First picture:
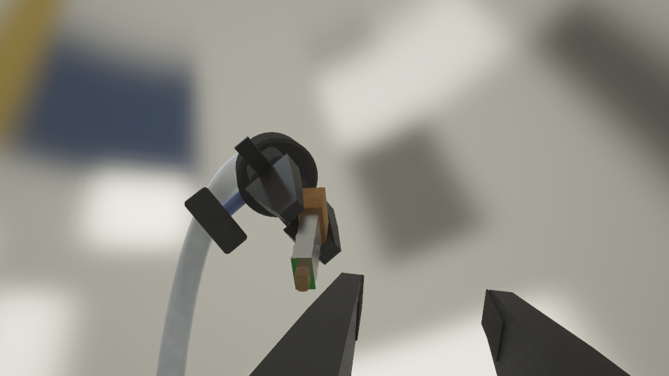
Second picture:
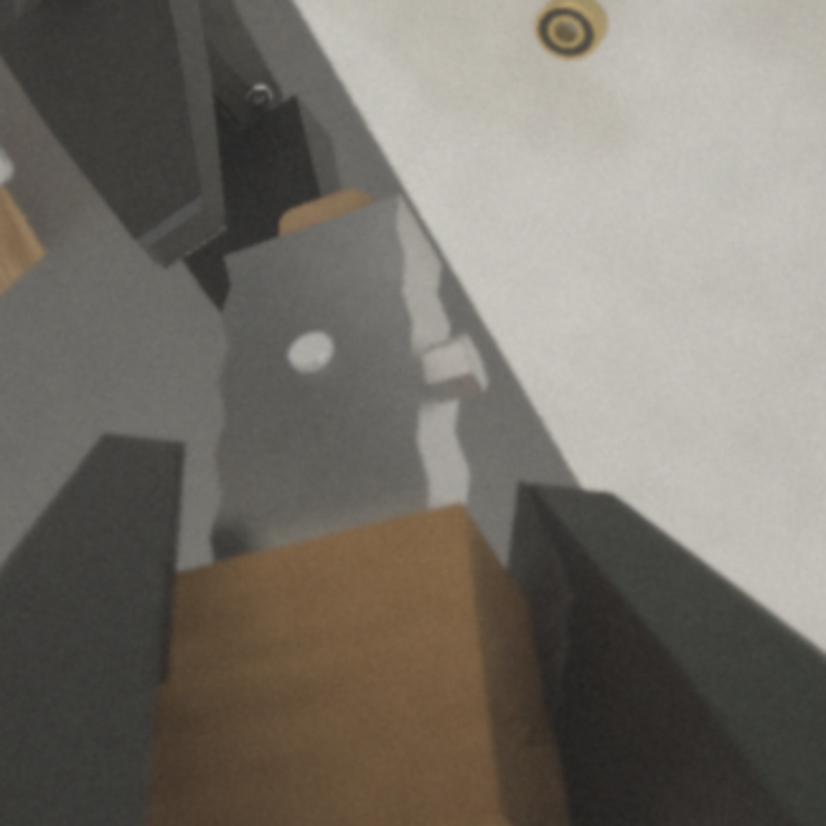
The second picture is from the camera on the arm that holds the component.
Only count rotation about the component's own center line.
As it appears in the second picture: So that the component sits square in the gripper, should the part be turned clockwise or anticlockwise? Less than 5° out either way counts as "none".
Clockwise
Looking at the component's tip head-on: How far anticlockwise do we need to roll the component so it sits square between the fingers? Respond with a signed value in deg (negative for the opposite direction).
32
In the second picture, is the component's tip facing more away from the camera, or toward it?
Away
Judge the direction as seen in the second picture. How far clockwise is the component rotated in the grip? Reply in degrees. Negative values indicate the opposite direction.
-32
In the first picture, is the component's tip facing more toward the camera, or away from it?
Toward
